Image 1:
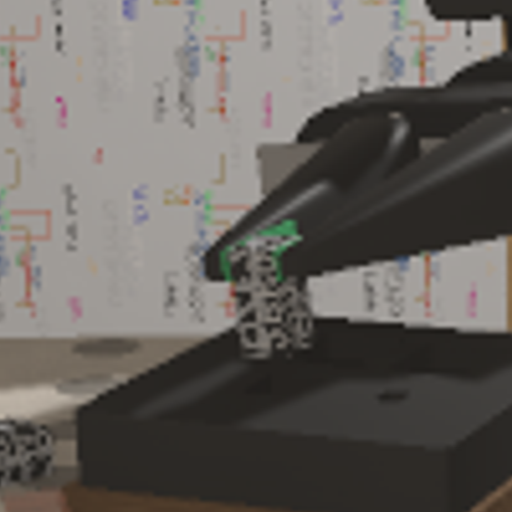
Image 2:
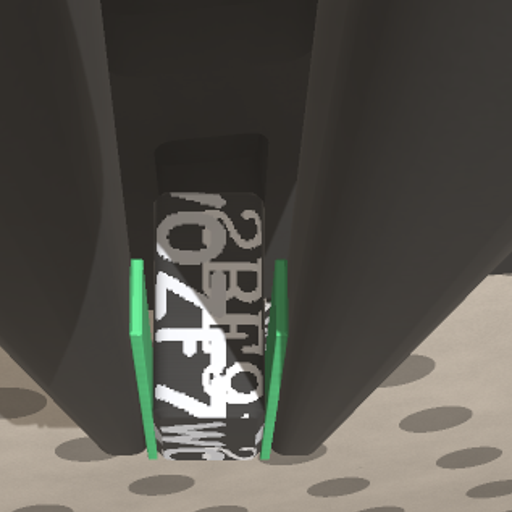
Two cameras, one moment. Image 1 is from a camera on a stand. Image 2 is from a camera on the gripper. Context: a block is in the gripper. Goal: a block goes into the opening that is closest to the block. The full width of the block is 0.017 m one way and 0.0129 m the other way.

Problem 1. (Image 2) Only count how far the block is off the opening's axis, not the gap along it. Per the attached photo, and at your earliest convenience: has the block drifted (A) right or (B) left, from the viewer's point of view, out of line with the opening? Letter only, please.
B

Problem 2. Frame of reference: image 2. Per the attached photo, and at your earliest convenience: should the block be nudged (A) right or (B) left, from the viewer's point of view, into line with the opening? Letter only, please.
A

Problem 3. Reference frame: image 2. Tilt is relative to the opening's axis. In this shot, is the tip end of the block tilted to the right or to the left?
It's tilted to the right.

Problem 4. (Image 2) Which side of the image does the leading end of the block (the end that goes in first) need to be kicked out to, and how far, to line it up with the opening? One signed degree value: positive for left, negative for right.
6°

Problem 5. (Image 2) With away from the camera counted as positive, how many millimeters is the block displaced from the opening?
-2.8 mm

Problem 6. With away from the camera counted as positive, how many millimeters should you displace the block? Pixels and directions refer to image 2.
2.8 mm

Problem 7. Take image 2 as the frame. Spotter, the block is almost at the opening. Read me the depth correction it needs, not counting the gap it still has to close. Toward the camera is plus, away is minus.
-2.8 mm
